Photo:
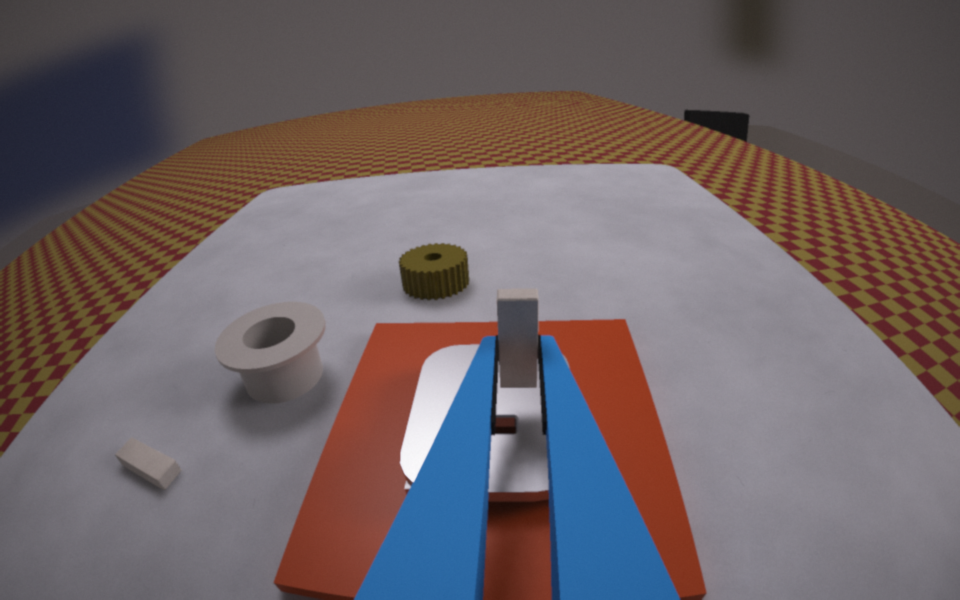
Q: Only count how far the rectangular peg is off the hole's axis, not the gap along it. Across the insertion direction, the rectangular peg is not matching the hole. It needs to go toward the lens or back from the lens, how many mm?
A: Toward the lens, 7.2 mm.
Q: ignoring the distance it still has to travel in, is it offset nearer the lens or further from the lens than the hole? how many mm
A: further from the lens, 7.2 mm
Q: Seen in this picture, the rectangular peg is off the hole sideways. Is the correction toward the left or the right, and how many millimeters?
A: Toward the left, 7.1 mm
